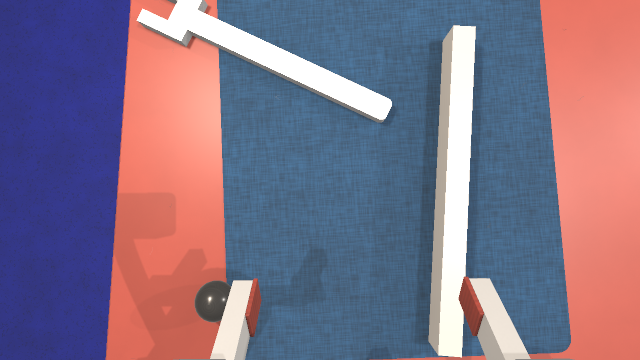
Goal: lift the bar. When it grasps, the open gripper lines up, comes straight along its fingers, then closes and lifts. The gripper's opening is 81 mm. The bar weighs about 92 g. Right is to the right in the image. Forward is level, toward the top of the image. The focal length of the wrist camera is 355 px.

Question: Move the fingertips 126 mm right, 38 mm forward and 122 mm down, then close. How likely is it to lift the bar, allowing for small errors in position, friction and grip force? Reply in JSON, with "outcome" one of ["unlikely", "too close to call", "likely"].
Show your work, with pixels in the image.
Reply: Open fingertips: (462, 197) and (573, 196)
Their height above the table: 19 mm
Way in: a finger hits the bar at (465, 214).
Answer: {"outcome": "unlikely"}
